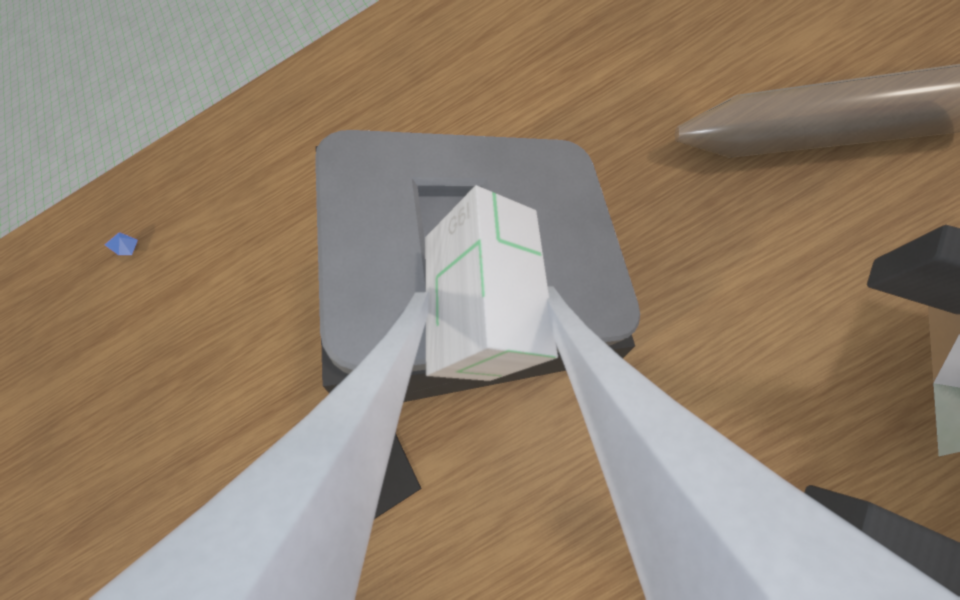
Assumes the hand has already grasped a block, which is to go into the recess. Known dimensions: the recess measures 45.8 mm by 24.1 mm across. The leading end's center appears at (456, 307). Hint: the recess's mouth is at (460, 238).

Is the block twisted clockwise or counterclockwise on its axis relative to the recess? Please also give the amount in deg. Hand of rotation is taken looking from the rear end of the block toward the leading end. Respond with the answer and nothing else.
Clockwise, 7°
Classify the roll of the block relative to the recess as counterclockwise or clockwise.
Clockwise
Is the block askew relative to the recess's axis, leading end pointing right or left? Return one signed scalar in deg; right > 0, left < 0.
-19
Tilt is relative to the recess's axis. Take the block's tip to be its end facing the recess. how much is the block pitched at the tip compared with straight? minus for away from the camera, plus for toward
+11°
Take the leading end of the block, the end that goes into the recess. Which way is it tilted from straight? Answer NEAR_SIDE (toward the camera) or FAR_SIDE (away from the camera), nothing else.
NEAR_SIDE
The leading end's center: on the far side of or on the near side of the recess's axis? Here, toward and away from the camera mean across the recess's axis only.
Near side
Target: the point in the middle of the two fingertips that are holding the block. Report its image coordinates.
(484, 296)
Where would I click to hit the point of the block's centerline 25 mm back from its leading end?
(509, 272)
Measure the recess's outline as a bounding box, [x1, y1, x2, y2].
[417, 181, 506, 303]
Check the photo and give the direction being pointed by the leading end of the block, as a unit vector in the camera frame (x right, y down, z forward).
[-0.57, 0.36, 0.74]
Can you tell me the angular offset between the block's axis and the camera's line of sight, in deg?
39°
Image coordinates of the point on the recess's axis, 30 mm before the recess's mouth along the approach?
(481, 181)
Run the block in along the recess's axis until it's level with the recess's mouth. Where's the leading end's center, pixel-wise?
(452, 314)
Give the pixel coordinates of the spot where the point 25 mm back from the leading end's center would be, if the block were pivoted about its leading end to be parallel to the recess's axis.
(475, 271)
